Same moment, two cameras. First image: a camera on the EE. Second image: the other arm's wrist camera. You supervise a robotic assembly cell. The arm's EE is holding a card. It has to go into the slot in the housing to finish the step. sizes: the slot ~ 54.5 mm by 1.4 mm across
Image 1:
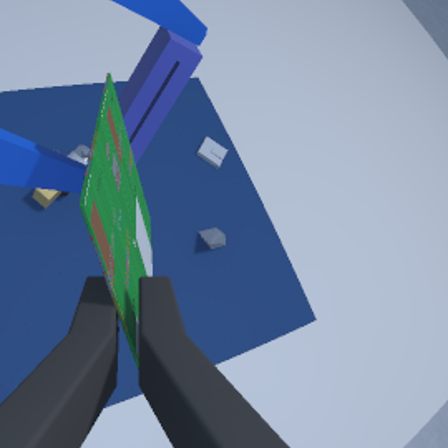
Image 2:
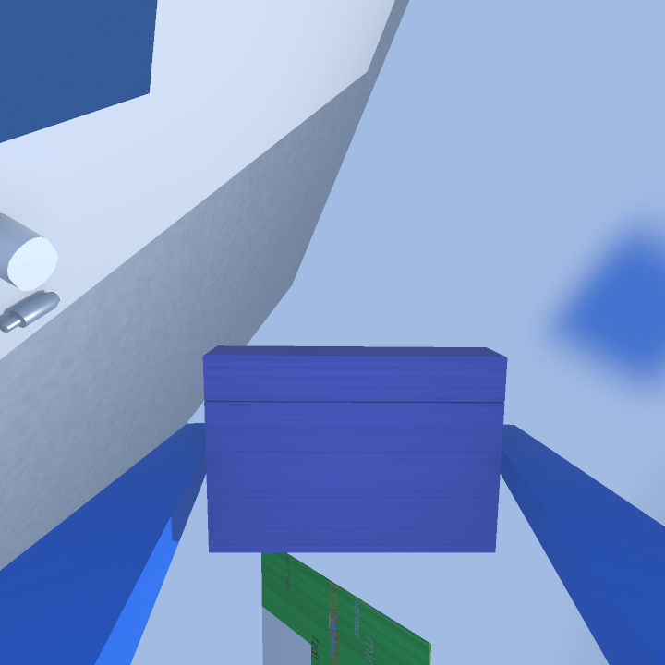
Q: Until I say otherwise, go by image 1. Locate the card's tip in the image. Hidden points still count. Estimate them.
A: (130, 149)

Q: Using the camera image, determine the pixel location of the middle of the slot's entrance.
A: (138, 127)

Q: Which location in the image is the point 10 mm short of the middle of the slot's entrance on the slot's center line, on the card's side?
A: (138, 137)

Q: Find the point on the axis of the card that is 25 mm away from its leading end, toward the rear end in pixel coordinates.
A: (129, 182)

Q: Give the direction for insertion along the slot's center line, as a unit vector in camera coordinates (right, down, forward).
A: [0.00, -0.51, 0.86]

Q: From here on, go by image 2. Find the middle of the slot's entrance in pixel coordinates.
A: (351, 536)

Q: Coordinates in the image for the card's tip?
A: (332, 582)

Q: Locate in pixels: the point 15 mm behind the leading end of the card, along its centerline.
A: (332, 637)

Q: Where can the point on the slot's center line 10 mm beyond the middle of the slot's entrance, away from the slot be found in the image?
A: (350, 574)

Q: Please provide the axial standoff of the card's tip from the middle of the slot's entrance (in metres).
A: 0.0116

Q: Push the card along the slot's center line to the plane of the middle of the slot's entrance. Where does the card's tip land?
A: (333, 538)

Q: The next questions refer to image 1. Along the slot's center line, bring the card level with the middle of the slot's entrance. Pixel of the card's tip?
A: (130, 136)

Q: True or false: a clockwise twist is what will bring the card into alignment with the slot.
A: True

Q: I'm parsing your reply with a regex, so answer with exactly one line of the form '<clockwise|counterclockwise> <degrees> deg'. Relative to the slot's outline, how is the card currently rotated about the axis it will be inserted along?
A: counterclockwise 43 deg

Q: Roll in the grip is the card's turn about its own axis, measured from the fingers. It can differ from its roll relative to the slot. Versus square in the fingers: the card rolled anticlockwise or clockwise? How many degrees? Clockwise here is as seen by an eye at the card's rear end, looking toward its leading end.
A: 14° anticlockwise

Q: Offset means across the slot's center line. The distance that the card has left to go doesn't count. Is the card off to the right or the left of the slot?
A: It's off to the left.

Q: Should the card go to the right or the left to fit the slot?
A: It should go to the right.

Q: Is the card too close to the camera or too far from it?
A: Too far

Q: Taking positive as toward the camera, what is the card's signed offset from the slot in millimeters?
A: -3.5 mm
